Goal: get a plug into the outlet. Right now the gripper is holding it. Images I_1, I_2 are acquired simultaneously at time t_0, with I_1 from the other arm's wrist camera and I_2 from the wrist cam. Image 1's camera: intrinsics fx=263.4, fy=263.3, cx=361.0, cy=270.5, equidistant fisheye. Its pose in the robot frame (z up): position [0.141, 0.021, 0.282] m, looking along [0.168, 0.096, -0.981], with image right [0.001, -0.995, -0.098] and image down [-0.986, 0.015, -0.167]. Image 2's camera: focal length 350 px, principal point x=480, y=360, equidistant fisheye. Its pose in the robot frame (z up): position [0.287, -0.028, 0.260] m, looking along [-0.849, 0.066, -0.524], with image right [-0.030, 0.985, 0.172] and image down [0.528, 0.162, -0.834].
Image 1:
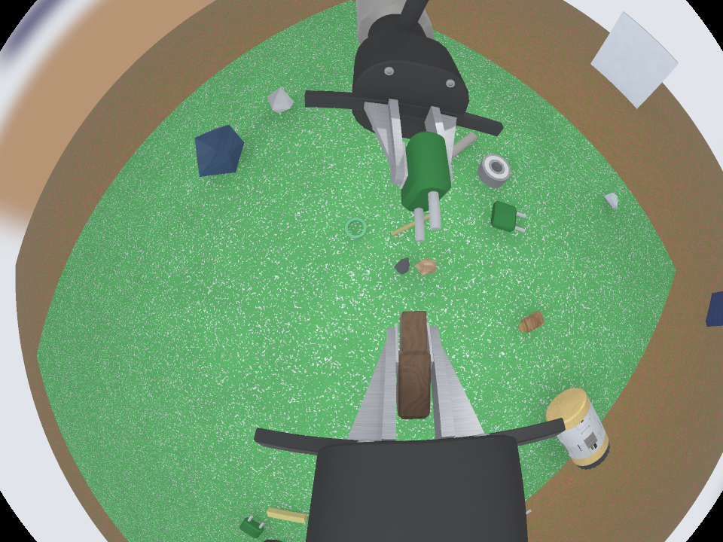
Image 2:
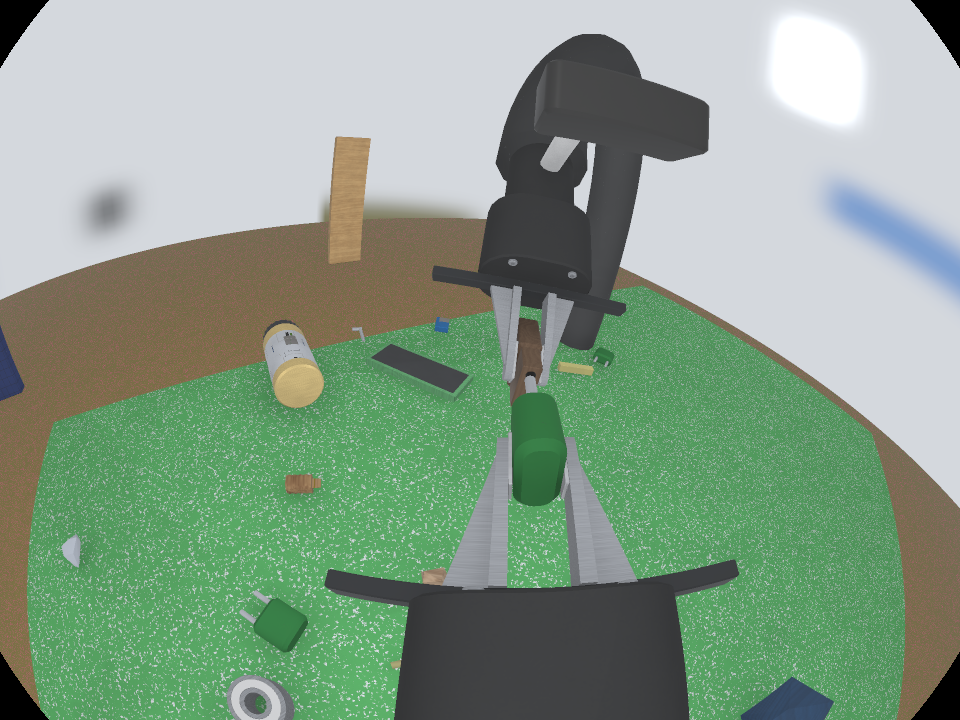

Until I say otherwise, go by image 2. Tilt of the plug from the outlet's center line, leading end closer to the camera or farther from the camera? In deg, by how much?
7 degrees farther
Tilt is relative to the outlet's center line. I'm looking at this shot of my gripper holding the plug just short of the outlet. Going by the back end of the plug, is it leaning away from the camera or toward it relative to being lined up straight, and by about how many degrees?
Toward the camera, 7°
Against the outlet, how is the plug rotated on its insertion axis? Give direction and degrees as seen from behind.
Anticlockwise 12°
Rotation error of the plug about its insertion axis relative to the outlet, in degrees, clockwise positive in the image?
-12
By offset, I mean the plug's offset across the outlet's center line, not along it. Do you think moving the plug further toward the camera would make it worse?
Yes
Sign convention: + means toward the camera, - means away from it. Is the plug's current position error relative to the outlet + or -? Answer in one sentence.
The error is +.
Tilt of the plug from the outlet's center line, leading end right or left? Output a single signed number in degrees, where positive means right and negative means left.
-2
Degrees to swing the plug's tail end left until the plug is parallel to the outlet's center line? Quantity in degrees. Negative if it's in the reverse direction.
2
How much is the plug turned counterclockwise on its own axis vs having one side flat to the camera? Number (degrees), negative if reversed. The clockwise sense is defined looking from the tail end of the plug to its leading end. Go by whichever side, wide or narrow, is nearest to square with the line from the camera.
-9
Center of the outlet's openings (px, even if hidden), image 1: x=411, y=314
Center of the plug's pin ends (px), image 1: x=427, y=235
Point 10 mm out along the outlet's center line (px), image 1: x=410, y=294
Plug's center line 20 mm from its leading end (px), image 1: x=424, y=192
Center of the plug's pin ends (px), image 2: x=528, y=398
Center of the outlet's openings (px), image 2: x=525, y=389
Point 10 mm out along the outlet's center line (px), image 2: x=527, y=402
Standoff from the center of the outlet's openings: 31 mm
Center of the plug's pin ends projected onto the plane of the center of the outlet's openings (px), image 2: x=525, y=354
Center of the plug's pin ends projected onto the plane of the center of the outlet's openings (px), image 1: x=431, y=308
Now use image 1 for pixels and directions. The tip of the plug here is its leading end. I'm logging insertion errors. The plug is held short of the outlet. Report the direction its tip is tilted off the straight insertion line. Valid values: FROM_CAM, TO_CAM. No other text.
FROM_CAM
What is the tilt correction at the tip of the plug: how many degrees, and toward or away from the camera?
8° toward the camera
